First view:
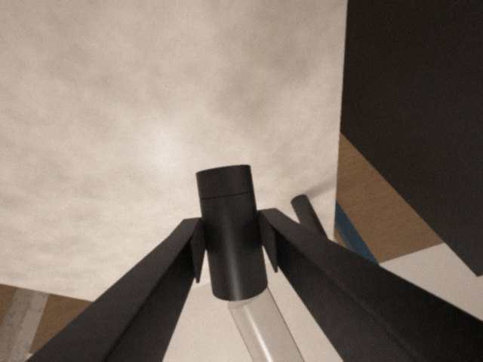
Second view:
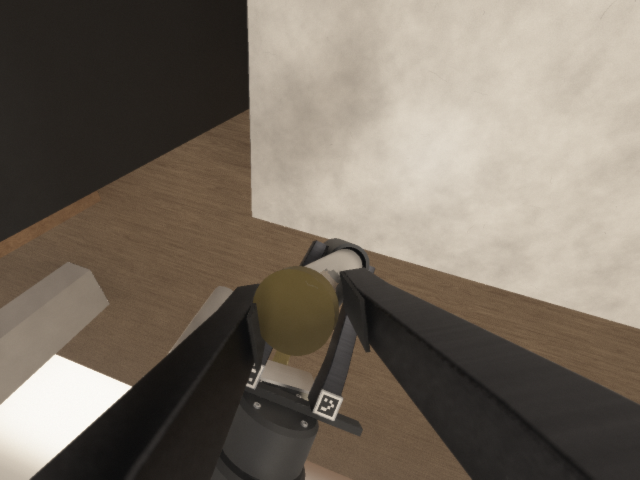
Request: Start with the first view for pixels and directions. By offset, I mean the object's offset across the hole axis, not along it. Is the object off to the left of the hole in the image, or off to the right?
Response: It's off to the right.
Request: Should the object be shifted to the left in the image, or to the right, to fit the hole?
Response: It should be shifted to the left.
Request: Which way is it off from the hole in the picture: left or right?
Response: Right
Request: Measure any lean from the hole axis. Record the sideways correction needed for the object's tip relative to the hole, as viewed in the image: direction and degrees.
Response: Right, 18.1°
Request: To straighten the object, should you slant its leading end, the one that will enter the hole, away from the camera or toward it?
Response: toward
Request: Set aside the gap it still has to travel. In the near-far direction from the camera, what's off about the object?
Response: It's too near the camera.
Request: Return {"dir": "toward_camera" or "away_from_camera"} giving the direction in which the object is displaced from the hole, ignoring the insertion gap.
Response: {"dir": "toward_camera"}
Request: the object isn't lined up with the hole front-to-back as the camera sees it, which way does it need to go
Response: back, away from the camera
